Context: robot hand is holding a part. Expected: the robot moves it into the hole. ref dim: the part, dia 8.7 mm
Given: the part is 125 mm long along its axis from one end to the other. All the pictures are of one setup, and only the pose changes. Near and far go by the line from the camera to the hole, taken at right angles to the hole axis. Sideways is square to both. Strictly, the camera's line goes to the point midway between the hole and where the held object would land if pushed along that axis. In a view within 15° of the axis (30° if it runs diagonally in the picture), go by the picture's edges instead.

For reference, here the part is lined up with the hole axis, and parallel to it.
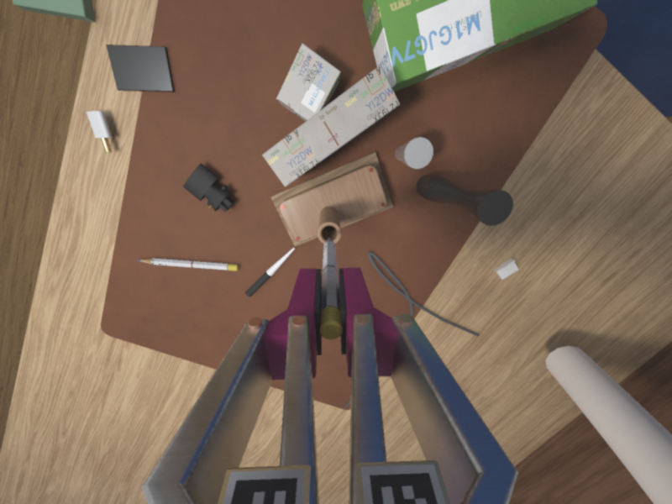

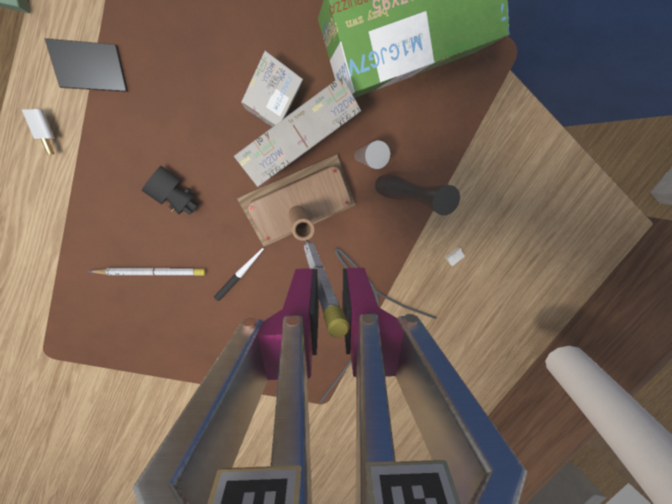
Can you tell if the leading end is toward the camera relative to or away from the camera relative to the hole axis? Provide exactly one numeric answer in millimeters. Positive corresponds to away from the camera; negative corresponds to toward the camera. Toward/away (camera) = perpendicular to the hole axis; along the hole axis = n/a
1
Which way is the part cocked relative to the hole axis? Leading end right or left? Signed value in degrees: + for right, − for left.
0

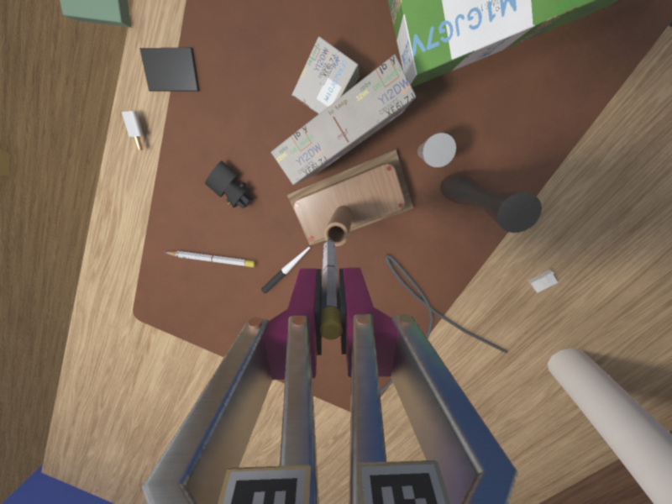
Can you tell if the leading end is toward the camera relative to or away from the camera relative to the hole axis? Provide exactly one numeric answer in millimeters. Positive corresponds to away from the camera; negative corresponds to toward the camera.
4
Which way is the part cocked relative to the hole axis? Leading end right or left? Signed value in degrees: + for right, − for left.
-7

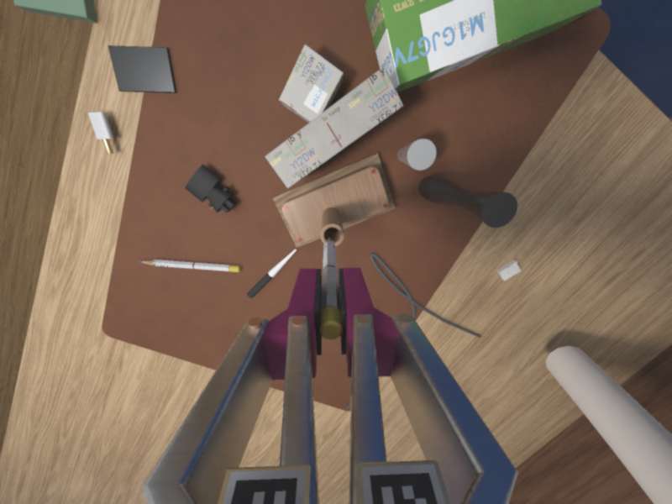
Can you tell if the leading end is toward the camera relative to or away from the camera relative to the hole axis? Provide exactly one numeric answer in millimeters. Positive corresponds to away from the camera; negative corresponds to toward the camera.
-1
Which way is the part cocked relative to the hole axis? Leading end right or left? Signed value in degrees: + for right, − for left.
0

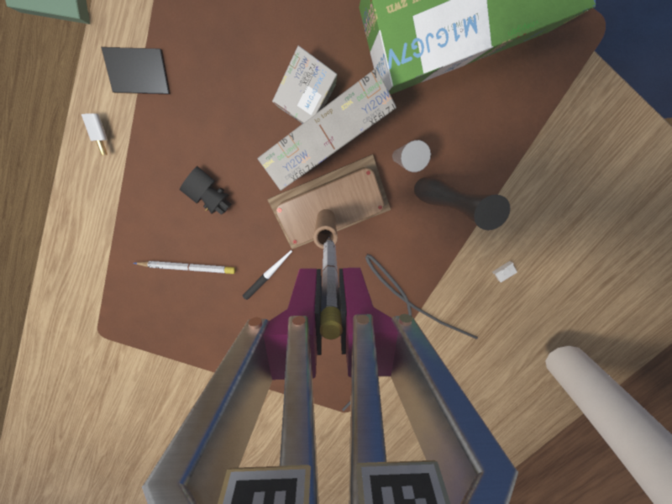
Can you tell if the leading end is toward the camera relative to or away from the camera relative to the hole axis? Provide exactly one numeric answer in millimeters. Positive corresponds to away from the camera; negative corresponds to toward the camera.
-3
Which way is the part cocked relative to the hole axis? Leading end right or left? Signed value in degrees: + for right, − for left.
0

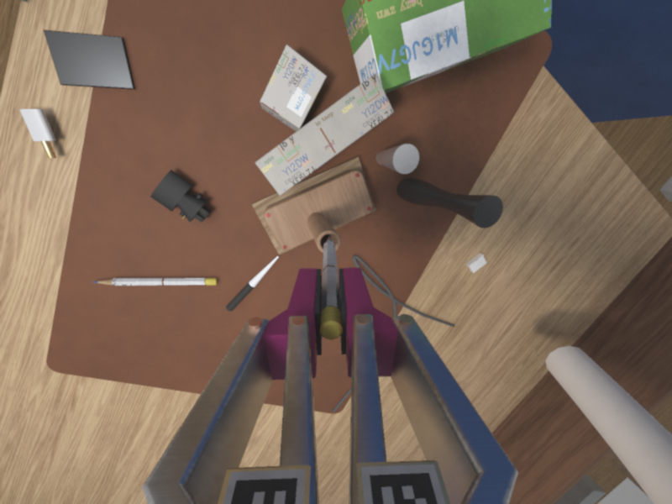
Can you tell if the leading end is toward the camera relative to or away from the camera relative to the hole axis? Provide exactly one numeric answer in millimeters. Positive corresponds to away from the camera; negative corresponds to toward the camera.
-5
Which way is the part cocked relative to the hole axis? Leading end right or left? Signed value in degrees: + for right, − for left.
9

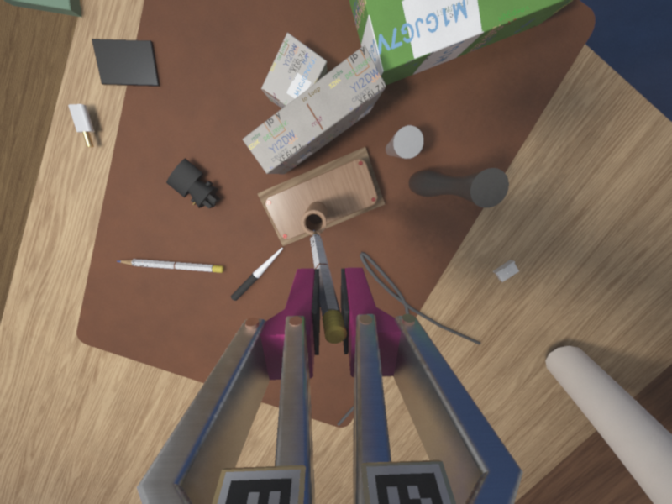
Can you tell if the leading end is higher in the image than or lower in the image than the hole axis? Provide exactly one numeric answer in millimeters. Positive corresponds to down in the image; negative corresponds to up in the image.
6
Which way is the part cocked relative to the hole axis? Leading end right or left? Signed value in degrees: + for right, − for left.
-6

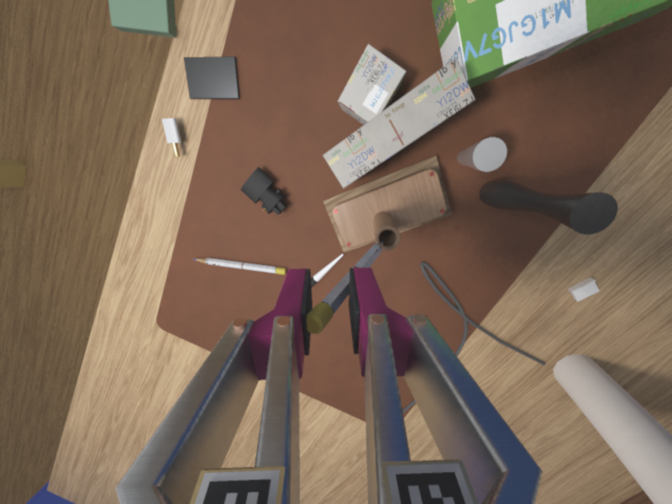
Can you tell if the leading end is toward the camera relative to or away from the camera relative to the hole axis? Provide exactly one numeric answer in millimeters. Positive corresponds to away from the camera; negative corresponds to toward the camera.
1
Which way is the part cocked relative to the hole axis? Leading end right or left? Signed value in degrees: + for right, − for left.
15
